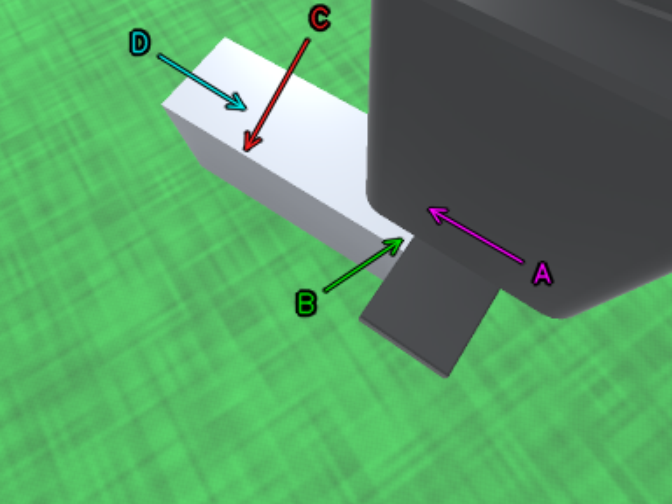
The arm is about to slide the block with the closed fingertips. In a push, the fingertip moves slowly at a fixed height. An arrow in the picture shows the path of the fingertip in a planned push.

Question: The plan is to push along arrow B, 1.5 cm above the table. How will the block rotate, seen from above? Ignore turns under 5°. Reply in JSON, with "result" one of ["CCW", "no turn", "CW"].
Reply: {"result": "CCW"}

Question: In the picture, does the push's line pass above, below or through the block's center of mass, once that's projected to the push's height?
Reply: Below it

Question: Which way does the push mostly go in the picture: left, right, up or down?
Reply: right

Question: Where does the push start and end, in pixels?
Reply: From (325, 290) to (400, 240)
